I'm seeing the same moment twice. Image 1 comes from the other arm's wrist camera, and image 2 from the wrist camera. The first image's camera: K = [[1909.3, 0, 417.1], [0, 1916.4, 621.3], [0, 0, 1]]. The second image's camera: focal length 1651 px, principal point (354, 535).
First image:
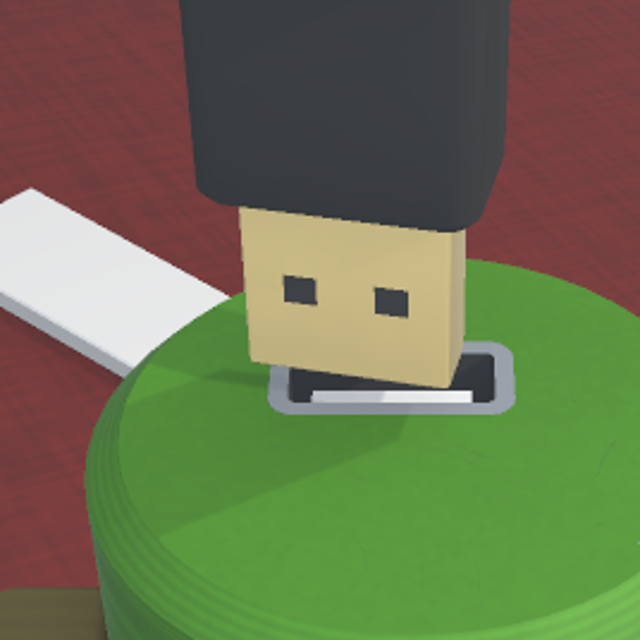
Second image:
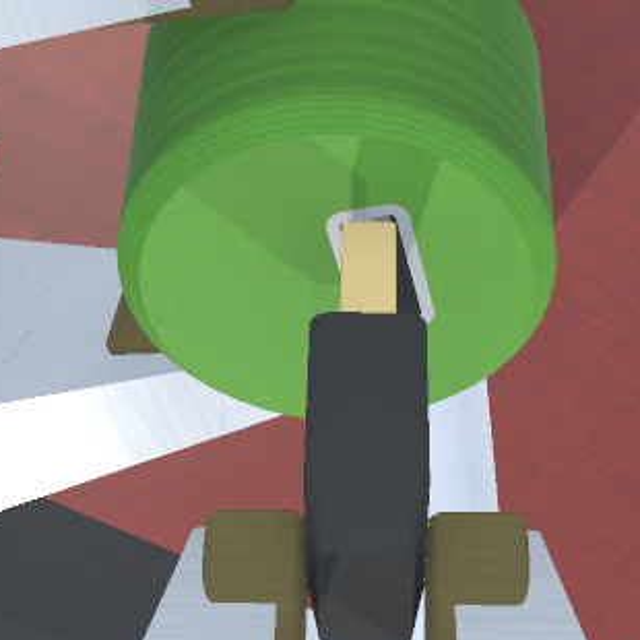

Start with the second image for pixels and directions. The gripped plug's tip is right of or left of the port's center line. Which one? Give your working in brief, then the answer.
Tip at (368, 273), port at (381, 270)
Gap along the axis ≈ 2.2 mm
Pushed straight in, it lands at (368, 255)
Its miss has a component of 13.2 px left
Scale that way ≈ 11.48 px/mm
Offset = 13.2 / 11.48 = 1.1 mm
Answer: left
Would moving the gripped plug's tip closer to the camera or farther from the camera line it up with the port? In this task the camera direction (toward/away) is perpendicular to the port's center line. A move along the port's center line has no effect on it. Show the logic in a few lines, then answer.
The second image: tip at (368, 273), port at (381, 270)
The first image: tip at (357, 355), port at (391, 377)
Let g be the gap along the axis, d the offset away from the second image's camera, and s the offset to the right in the second image
s ≈ -1.1 mm
In the second image it looks 0.2 mm out along the axis: 0.69 g + 0.72 d = 0.2
In the first image it looks 1.3 mm out along the axis: 0.8 g - 0.14 d + 0.59 s = 1.3
Solving: g = 2.1 mm, d = -1.8 mm
Answer: farther
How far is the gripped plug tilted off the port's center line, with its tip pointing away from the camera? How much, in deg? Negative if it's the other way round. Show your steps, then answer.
If it were straight, the gripped plug would be seen about 44° from end-on
It's seen about 44° from end-on
Its tail end leans 44 - 44 = 0°
Answer: 0
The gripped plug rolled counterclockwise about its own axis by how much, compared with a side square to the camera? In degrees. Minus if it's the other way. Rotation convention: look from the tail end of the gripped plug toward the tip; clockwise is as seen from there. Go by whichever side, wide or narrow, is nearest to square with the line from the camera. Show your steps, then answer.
Across its tip, its midline runs from (342, 272) to (394, 273)
Square to the camera, that would run from (342, 272) to (394, 273)
So it's rolled about 0°
Answer: 0
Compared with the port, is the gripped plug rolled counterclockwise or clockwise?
clockwise
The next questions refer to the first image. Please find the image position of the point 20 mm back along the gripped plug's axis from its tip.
(349, 40)
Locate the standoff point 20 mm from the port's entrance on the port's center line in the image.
(388, 72)
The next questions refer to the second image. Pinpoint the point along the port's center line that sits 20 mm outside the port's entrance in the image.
(381, 445)
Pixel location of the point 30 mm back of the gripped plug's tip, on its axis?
(366, 553)
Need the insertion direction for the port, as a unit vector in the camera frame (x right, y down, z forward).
[0.01, -0.80, 0.61]
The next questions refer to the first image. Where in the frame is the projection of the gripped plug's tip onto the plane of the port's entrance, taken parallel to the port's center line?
(358, 385)
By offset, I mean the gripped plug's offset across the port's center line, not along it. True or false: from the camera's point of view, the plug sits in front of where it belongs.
True
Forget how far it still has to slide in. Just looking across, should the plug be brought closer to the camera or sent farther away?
farther away
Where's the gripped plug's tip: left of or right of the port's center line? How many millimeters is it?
left, 2.0 mm
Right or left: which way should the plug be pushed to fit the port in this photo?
It should be pushed to the right.
